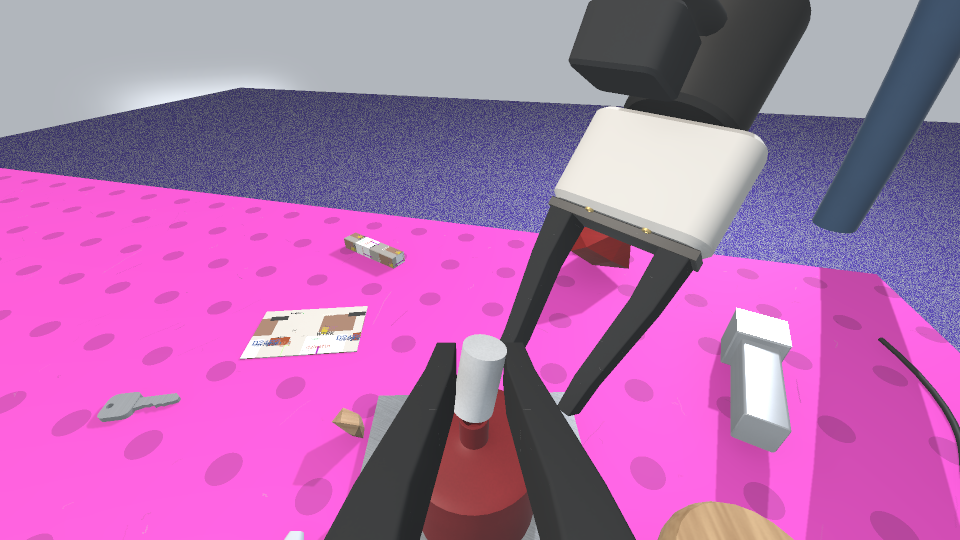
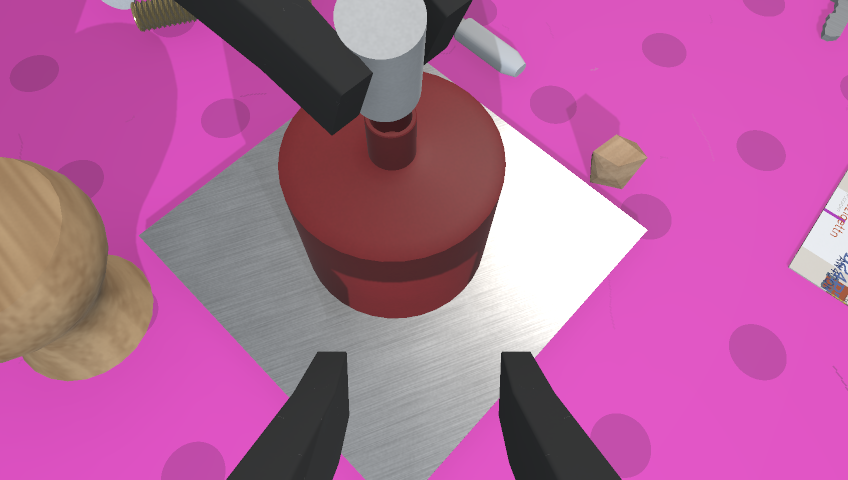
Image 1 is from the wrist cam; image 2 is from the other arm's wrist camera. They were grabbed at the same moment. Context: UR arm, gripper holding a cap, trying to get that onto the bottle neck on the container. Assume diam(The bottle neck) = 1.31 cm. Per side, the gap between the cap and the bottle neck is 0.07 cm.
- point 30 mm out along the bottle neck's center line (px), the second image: (385, 22)
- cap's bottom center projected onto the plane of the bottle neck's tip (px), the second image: (386, 110)
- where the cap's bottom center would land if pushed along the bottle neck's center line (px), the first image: (472, 419)
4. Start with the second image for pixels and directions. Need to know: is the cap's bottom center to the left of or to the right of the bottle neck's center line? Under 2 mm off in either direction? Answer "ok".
ok
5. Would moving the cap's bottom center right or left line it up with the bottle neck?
right
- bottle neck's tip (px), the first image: (473, 415)
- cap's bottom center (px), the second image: (384, 88)
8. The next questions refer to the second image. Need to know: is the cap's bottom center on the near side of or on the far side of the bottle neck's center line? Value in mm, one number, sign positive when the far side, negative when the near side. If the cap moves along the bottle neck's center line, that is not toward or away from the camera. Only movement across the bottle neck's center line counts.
1.7
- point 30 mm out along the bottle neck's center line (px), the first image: (473, 367)
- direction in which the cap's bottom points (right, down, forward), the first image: [-0.16, 0.91, 0.39]
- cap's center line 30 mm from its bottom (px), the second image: (380, 16)
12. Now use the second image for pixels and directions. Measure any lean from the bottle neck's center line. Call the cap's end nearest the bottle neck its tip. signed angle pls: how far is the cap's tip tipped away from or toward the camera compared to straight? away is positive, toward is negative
+14°
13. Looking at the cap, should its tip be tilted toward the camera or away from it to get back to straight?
toward
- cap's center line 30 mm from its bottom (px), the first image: (484, 347)
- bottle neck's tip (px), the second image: (390, 115)
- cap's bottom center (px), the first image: (472, 407)
